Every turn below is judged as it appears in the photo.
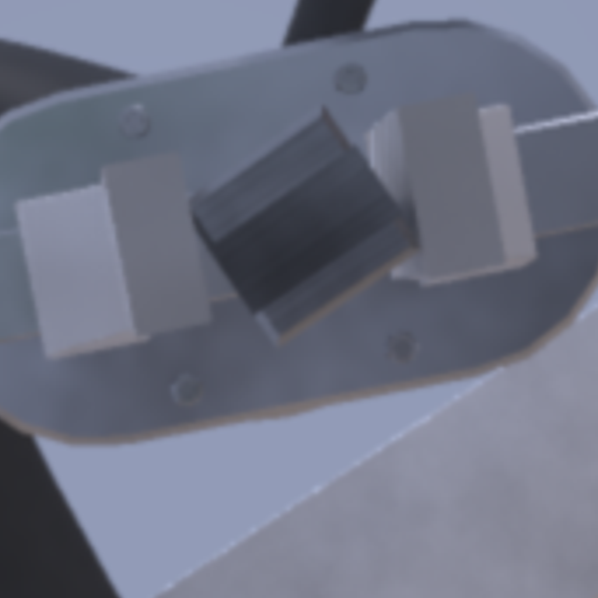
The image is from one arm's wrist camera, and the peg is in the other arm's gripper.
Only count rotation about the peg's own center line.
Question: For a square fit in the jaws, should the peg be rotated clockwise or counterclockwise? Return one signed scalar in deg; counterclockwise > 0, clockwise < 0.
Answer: -24

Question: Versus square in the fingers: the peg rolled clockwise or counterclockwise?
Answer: counterclockwise
